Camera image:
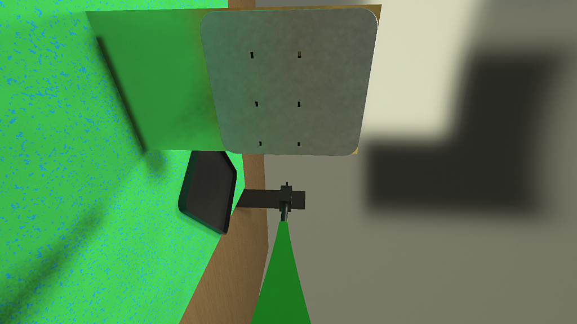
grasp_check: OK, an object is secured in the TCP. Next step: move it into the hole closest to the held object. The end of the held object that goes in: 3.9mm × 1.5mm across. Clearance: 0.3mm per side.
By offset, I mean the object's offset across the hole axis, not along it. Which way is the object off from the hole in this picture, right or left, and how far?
Left, 6.6 mm

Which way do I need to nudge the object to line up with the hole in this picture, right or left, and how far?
Right, 6.6 mm

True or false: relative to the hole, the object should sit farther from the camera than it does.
False
